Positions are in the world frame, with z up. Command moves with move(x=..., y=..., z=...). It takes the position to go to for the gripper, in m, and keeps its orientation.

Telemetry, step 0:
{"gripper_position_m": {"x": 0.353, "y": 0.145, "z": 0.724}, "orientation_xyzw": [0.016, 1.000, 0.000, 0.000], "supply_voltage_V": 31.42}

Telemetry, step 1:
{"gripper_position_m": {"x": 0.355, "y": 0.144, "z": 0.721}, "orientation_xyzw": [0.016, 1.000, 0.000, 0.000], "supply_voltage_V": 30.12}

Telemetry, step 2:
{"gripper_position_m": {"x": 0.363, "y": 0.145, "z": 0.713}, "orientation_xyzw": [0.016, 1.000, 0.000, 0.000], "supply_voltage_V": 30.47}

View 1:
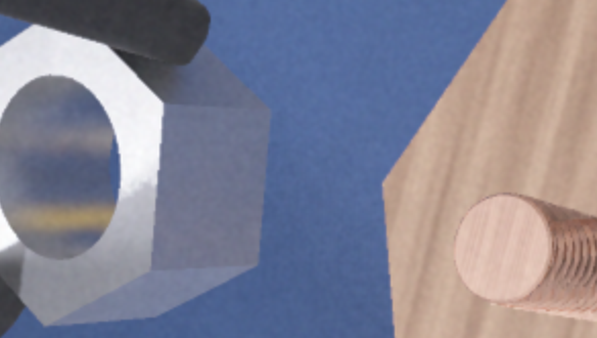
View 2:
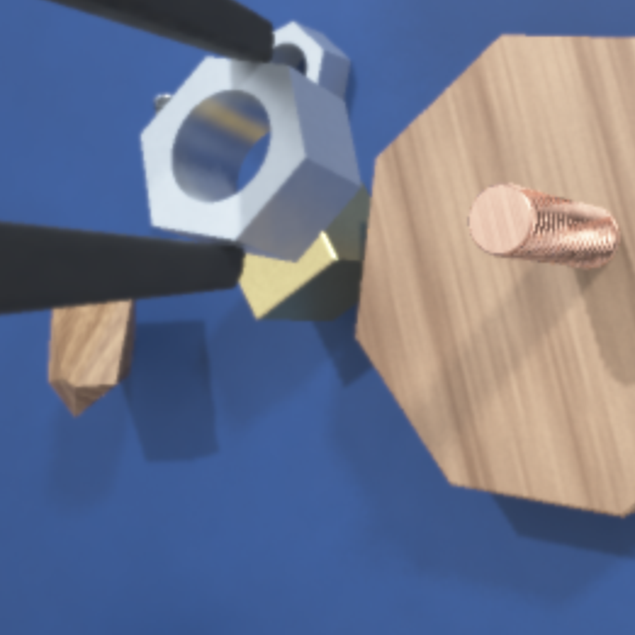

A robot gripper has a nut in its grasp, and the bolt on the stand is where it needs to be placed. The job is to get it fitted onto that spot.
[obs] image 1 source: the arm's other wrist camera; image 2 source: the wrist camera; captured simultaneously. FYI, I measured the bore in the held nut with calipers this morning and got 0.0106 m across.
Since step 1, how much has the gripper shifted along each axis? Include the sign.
{"x": 0.008, "y": 0.001, "z": -0.008}
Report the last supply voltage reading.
30.47 V
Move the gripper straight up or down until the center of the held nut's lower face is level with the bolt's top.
move(x=0.363, y=0.145, z=0.672)
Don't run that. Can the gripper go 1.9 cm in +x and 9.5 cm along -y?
move(x=0.382, y=0.050, z=0.713)
